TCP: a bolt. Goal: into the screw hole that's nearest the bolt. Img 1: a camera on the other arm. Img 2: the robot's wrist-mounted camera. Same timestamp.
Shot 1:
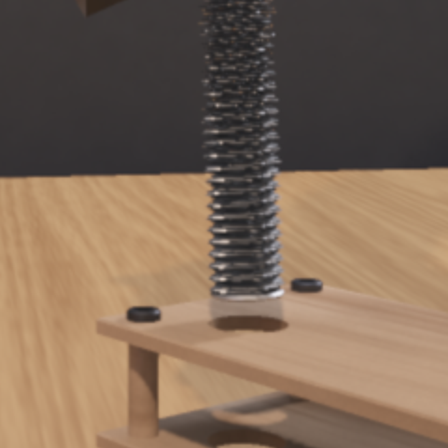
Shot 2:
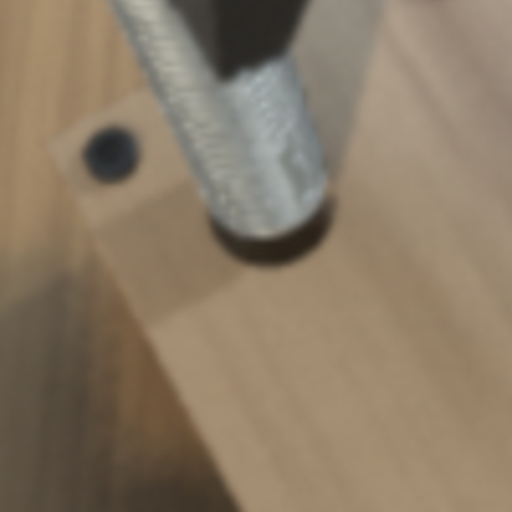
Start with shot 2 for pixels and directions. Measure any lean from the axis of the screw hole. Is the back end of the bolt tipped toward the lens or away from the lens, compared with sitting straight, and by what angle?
Away from the lens, 4°
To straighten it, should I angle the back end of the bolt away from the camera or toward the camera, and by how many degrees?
Toward the camera, 4 degrees
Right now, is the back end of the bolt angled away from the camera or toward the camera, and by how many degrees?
Away from the camera, 4 degrees
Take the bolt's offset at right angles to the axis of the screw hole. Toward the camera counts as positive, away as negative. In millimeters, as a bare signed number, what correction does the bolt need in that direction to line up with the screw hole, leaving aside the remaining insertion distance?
1
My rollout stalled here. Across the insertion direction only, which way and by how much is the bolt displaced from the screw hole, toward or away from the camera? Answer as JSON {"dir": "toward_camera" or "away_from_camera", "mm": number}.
{"dir": "away_from_camera", "mm": 1}
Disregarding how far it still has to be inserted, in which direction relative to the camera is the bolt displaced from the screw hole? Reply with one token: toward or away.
away
